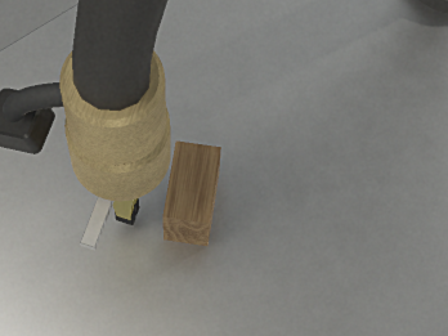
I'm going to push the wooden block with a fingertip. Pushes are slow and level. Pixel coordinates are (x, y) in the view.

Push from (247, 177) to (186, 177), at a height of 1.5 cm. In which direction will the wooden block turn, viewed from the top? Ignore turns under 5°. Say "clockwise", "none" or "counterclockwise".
counterclockwise

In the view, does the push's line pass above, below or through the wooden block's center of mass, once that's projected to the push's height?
Above it

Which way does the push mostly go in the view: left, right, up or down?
left
